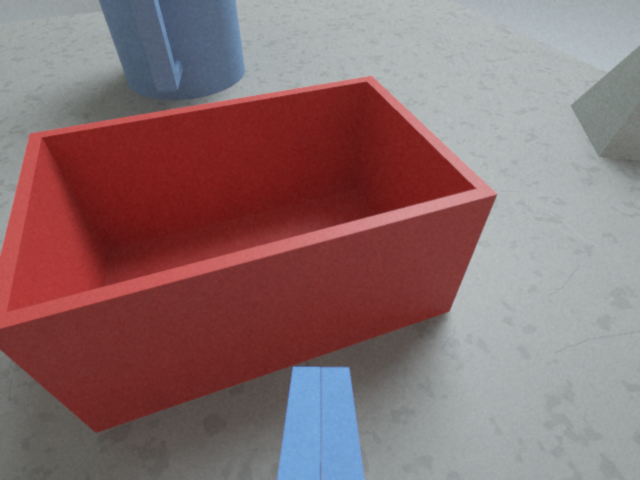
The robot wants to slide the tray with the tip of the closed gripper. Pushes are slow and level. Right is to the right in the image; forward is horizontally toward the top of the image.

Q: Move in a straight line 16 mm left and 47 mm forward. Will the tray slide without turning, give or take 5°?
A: Yes.

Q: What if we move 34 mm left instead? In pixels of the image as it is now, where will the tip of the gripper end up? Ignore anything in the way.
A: (165, 400)

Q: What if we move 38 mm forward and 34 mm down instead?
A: (320, 328)
